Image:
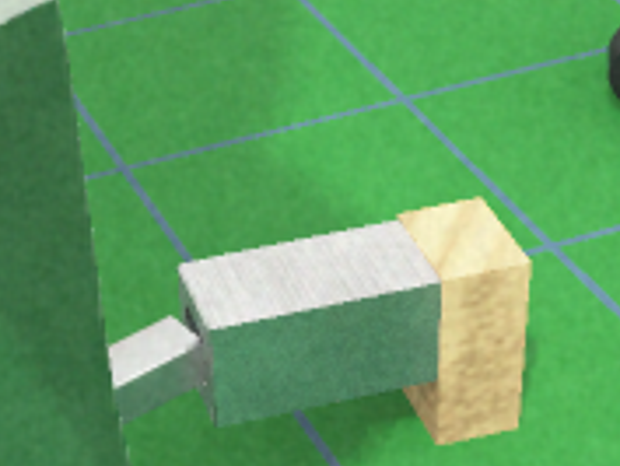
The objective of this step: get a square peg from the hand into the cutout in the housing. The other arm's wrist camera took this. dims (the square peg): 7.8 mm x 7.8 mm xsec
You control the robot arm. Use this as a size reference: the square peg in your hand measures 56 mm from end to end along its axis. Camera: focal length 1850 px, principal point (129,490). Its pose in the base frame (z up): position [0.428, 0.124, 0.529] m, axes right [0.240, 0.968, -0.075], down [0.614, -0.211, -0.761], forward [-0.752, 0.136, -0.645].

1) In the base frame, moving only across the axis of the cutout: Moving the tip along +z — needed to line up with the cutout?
no

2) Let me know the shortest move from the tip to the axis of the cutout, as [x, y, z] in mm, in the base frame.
[-1.6, 0.0, -1.0]

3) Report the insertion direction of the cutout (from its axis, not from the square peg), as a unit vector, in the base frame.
[0.00, 1.00, 0.00]

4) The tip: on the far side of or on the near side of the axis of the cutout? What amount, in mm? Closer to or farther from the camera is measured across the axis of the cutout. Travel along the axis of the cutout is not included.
Hard to tell from this view: probably between 8 mm to the near side and 3 mm to the far side. I'd look again from closer, or from another side.

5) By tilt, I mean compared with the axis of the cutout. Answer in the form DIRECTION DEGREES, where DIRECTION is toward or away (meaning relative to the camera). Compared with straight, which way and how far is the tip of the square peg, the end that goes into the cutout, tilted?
away 16

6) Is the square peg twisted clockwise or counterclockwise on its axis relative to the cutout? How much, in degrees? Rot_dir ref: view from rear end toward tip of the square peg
Can't tell exactly from this view: probably between 8 deg clockwise and 21 deg counterclockwise. I'd look again from closer, or from another side.
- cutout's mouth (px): (195,346)
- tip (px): (187,349)
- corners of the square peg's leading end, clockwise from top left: (168,313), (202,340), (205,384), (172,357)
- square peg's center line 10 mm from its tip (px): (127,379)
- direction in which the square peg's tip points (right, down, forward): [0.81, -0.44, 0.38]
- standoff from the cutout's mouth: 2 mm
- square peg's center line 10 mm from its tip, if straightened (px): (116,364)
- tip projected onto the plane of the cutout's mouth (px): (198,346)
